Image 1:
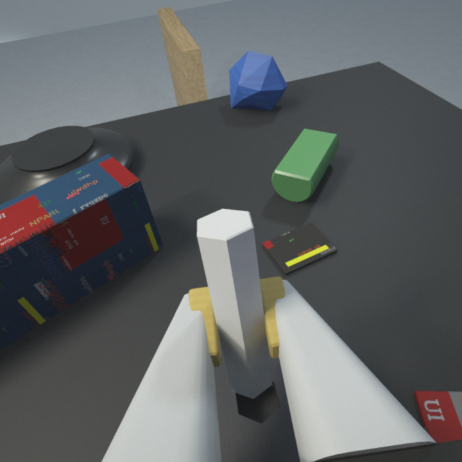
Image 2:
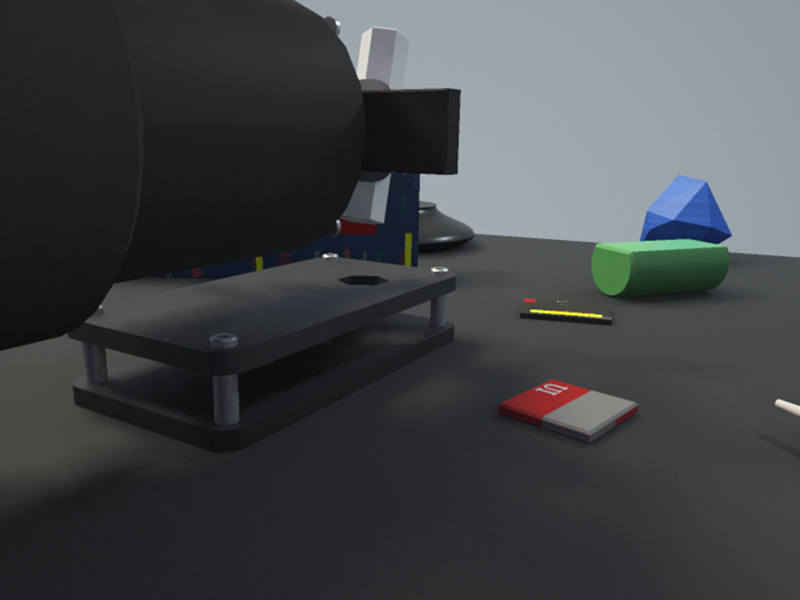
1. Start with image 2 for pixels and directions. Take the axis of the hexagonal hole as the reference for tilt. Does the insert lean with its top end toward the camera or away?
away
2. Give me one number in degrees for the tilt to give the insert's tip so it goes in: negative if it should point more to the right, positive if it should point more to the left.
-7.6°
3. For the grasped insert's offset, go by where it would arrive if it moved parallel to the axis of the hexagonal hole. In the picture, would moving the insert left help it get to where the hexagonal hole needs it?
No
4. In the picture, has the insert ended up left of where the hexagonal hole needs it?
Yes
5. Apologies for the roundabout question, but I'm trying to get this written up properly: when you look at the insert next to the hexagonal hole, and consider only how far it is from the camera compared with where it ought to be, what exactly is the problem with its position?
It's too far from the camera
